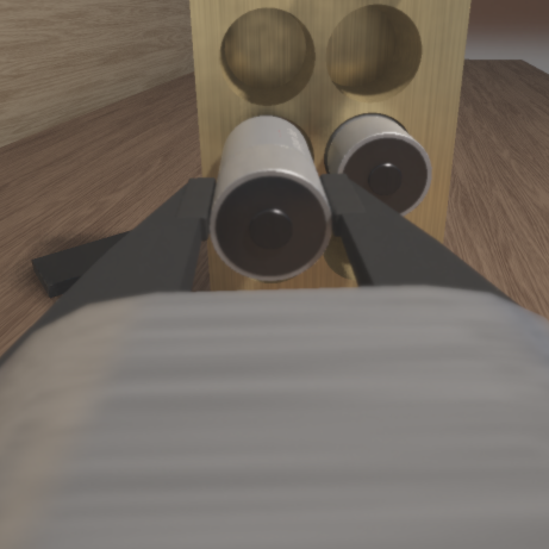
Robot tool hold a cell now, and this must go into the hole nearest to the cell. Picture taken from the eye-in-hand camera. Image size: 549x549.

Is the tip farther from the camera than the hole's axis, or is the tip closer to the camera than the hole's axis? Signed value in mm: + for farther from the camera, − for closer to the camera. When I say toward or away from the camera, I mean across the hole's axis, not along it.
-2.6

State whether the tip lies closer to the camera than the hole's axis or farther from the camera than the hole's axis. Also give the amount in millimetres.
closer, 2.6 mm

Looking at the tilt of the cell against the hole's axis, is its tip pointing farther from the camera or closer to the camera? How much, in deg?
0°

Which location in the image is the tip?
(265, 157)

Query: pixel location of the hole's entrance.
(269, 159)

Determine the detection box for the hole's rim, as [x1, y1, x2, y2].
[225, 115, 313, 200]

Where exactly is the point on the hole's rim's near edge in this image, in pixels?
(266, 115)

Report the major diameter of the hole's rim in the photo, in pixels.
89 px

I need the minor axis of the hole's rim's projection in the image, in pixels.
84 px

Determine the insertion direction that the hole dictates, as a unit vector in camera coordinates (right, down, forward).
[-0.01, -0.35, 0.94]

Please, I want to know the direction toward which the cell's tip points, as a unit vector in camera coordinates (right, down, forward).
[-0.01, -0.35, 0.94]

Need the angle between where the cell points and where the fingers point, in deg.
1°

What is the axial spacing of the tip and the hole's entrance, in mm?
5.5 mm

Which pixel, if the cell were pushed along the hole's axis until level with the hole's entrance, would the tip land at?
(265, 153)

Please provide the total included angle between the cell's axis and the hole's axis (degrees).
0°
